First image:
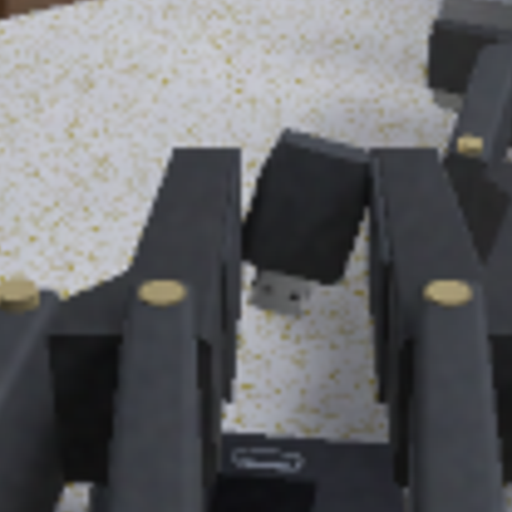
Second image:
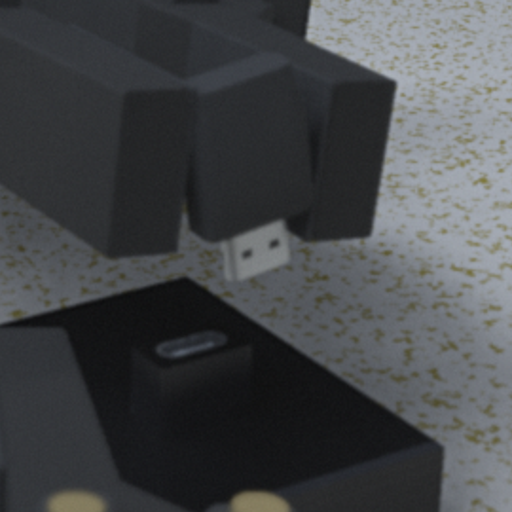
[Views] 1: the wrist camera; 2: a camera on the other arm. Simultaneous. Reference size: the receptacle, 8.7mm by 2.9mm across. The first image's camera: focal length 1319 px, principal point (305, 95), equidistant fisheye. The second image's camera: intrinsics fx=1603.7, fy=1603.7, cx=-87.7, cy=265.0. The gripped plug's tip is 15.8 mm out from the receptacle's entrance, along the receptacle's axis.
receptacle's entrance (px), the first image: (266, 459)
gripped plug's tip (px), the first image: (274, 309)
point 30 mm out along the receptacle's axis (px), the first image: (296, 265)
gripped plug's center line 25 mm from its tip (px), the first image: (327, 147)
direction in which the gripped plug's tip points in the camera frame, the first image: [-0.28, 0.90, 0.32]
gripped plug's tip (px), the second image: (257, 269)
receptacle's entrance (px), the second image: (191, 344)
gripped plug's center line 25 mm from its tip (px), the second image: (234, 74)
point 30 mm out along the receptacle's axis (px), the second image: (193, 124)
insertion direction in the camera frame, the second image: [0.07, 0.91, 0.41]
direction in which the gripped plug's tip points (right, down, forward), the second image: [0.20, 0.86, 0.46]
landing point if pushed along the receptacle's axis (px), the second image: (254, 387)
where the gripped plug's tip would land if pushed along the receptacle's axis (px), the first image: (260, 403)
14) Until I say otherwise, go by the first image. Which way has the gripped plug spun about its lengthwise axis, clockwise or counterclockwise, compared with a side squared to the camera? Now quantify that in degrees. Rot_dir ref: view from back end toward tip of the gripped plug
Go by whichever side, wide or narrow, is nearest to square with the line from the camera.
Unclear from this view: somewhere between 14 deg clockwise and 19 deg counterclockwise. A closer look or another angle would help.
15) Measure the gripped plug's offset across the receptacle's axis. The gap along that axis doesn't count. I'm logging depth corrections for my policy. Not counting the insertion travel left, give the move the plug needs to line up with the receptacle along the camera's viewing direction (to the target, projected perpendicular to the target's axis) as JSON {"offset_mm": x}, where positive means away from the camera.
{"offset_mm": -13.3}
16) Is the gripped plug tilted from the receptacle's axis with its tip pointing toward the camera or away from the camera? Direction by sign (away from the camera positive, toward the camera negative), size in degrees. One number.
-1
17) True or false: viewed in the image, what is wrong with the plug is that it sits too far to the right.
False
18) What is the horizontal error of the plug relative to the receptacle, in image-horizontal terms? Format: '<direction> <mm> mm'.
left 2.0 mm
